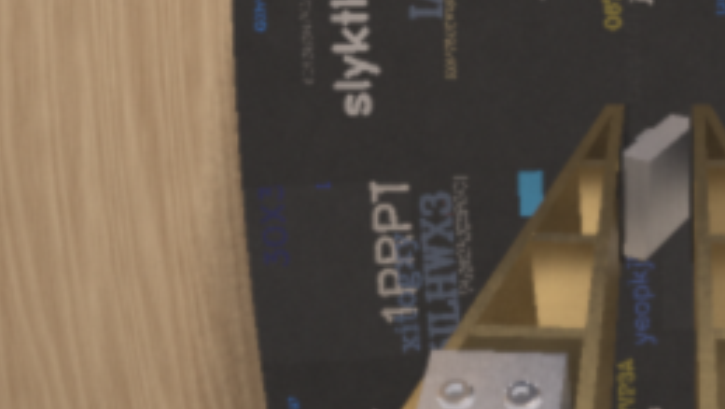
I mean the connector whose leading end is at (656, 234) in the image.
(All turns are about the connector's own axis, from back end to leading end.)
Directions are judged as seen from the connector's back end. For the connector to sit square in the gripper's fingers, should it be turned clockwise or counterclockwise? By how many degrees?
23 degrees counterclockwise
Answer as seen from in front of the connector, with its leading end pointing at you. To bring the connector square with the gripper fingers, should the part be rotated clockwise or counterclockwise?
Clockwise
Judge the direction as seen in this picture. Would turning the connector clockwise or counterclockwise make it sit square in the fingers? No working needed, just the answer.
Counterclockwise
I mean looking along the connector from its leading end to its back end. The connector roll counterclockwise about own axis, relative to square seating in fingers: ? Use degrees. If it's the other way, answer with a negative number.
23
